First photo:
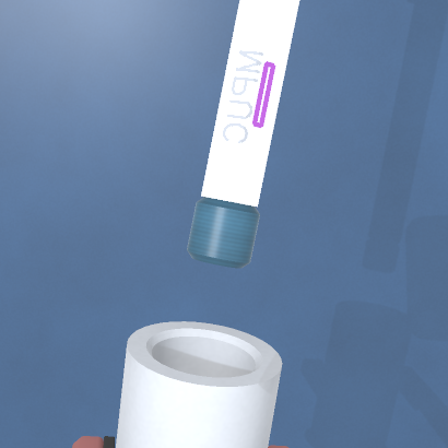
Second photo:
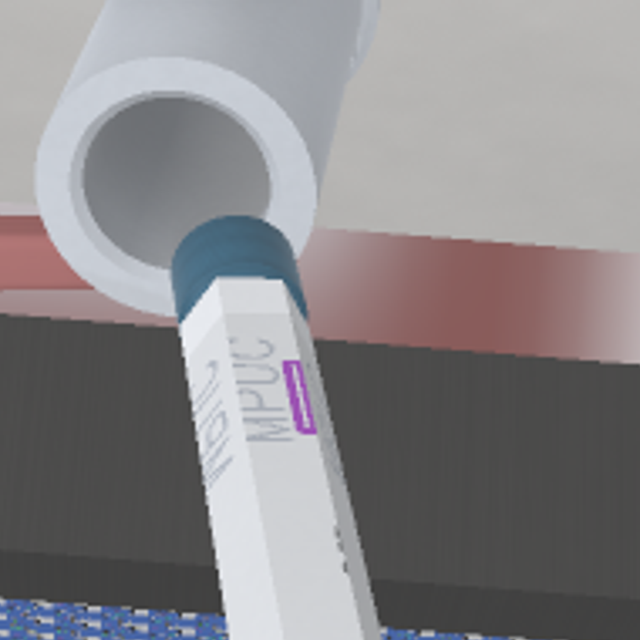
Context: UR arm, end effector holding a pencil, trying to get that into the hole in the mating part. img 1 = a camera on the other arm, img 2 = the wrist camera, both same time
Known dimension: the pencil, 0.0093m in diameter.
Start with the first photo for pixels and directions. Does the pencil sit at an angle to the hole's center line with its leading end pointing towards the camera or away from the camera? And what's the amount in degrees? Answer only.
13 deg towards
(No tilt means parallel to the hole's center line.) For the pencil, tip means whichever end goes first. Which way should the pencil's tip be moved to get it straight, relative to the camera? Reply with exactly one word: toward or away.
away
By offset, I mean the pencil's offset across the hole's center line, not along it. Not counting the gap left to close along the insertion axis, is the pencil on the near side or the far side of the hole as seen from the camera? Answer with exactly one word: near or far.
far
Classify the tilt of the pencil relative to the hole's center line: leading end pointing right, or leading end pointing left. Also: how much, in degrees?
3 deg left
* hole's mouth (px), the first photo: [204, 351]
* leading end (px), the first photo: [217, 263]
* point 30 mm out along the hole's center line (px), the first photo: [233, 140]
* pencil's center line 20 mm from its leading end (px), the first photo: [244, 124]
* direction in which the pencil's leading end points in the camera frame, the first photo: [-0.19, 0.98, 0.10]
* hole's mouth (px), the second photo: [174, 190]
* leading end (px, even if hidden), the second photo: [232, 263]
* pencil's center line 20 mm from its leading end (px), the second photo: [261, 413]
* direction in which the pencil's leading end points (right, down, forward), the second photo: [-0.11, -0.56, 0.82]
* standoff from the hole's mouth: 11.4 mm
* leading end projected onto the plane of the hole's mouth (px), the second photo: [250, 198]
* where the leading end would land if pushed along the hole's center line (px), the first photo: [206, 335]
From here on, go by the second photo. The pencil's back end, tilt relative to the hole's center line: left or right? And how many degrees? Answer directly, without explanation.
14 deg right
